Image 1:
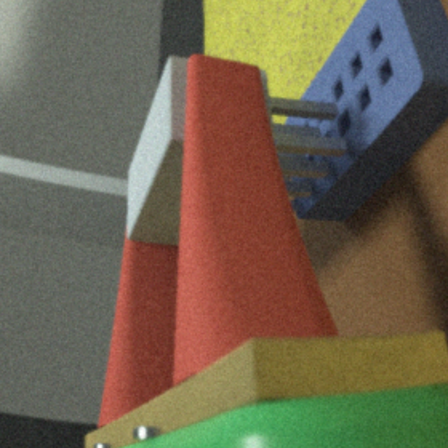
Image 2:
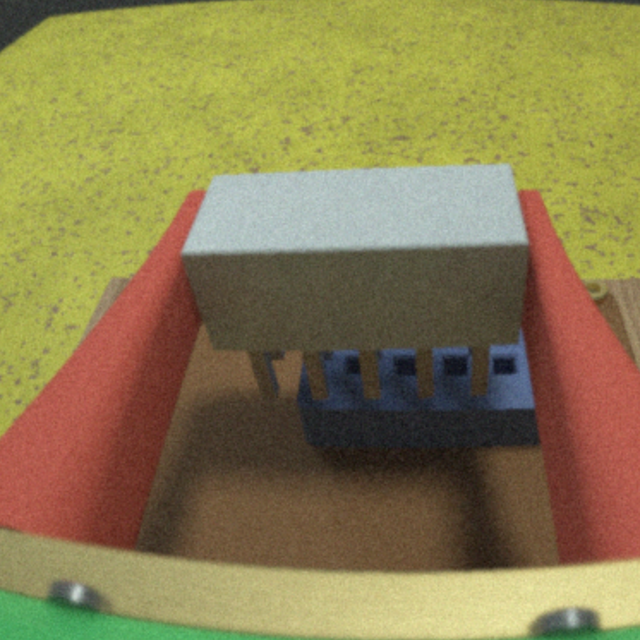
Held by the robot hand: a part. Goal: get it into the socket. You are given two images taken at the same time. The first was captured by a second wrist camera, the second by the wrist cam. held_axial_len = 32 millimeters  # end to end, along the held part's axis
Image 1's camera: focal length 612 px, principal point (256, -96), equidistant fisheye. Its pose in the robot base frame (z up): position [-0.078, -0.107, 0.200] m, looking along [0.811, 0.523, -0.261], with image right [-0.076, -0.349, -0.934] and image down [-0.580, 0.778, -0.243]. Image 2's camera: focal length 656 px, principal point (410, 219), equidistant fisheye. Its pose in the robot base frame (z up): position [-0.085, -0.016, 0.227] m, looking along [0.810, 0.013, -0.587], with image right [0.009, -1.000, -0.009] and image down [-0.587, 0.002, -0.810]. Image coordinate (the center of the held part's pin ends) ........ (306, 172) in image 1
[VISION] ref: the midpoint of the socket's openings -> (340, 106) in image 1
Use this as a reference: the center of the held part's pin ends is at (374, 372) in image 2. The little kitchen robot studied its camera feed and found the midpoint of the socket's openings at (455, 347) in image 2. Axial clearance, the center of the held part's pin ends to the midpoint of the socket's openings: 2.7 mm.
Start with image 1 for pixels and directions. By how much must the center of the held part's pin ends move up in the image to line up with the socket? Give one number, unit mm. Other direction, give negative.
+14.1
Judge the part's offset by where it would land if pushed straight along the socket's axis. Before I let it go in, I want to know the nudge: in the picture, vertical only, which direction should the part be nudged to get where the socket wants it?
Up
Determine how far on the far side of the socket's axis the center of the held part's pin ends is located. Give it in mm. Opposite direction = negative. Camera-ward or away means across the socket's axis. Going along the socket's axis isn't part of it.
+6.1
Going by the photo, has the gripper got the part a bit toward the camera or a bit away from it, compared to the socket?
A bit away from the camera, 6.1 mm.
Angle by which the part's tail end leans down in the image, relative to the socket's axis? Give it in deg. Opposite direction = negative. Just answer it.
+2
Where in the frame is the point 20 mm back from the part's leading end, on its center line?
(209, 165)
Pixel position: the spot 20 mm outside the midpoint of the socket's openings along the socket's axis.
(243, 92)
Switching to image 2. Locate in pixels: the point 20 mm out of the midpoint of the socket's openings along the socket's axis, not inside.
(460, 254)
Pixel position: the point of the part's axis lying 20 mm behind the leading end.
(362, 278)
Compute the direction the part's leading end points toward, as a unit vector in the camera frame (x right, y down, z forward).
[0.04, 0.80, 0.60]
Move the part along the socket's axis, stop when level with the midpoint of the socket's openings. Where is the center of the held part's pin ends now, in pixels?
(375, 383)
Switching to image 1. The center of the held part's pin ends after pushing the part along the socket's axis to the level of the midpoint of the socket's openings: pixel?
(318, 174)
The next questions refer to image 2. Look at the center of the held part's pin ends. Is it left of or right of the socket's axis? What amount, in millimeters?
left, 13.1 mm
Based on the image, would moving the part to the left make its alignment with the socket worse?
Yes
